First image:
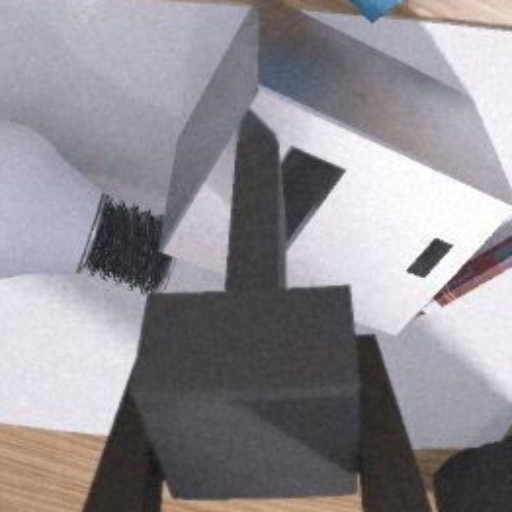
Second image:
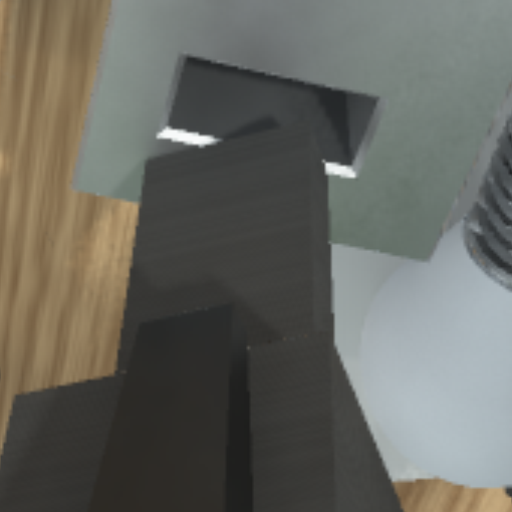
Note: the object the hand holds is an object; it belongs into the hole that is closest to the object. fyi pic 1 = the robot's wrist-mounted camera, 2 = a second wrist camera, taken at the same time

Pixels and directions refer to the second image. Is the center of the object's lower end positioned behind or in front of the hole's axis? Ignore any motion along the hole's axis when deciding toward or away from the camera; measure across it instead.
behind

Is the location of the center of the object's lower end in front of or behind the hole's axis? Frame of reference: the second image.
behind

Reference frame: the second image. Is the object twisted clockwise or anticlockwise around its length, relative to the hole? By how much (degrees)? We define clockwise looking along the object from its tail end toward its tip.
anticlockwise, 32.5°

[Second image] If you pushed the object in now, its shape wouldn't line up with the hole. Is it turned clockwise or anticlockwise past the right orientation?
It's turned anticlockwise past it.
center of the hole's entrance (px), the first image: (288, 201)
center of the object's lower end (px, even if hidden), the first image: (262, 181)
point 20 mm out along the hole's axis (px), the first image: (290, 262)
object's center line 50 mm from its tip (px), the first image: (257, 356)
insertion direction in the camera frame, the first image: [0.00, -0.58, 0.82]
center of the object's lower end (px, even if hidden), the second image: (237, 161)
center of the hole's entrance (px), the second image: (271, 117)
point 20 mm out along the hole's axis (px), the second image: (270, 216)
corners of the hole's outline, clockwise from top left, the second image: (185, 59), (379, 103), (351, 172), (165, 132)
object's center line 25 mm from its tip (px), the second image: (230, 292)
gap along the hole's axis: 0 mm
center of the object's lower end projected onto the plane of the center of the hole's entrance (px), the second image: (237, 159)
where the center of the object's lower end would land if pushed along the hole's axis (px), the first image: (262, 180)

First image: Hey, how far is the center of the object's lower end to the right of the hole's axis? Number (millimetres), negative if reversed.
-6

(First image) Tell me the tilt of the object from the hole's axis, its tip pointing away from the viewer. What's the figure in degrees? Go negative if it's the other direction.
+0.4

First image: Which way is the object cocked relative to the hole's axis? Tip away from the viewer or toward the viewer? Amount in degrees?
away, 0.4°
